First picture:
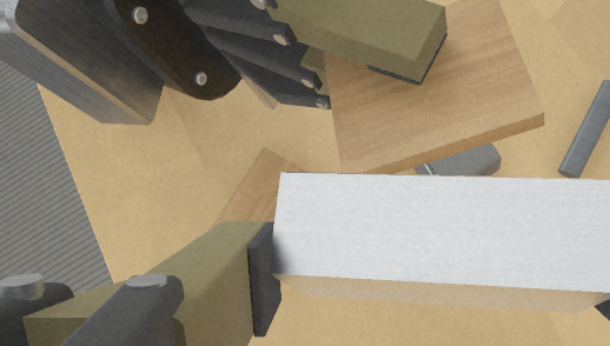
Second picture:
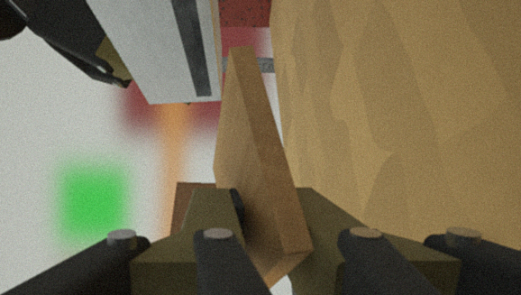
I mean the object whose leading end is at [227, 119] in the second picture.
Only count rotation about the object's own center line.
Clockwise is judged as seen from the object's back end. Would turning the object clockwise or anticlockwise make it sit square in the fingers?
Anticlockwise
